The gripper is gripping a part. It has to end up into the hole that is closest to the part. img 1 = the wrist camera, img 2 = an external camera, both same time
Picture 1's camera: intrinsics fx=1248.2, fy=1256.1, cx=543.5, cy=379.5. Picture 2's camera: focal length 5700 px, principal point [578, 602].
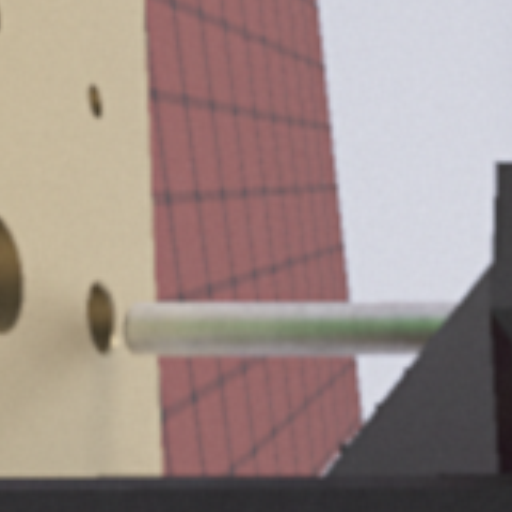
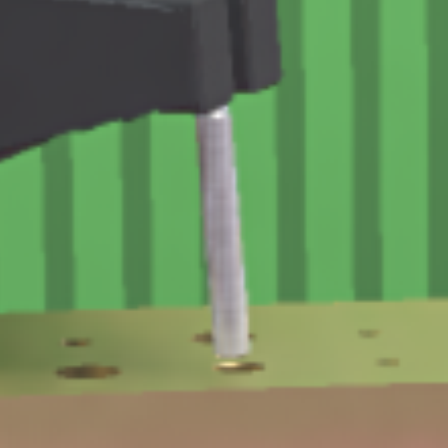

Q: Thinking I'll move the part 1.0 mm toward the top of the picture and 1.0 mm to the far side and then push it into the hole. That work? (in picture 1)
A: Not yet. That move goes the wrong way. Tilt the part's rear end 4° toward the top of the picture, pivoting on its leading end. Shift the part 1.0 mm toward the top of the picture and 1.0 mm to the near side. Then push it straight in.
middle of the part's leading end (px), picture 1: [130, 329]
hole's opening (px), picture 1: [102, 318]
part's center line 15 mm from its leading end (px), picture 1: [341, 328]
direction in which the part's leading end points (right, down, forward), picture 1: [-1.00, 0.01, 0.01]
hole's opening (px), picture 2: [238, 367]
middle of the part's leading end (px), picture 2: [232, 355]
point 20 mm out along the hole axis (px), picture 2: [235, 177]
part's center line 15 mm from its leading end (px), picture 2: [220, 214]
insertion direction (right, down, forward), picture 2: [0.00, 0.97, 0.24]
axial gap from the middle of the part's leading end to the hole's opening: 1.5 mm
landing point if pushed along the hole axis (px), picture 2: [232, 369]
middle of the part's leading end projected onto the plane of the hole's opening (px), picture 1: [109, 331]
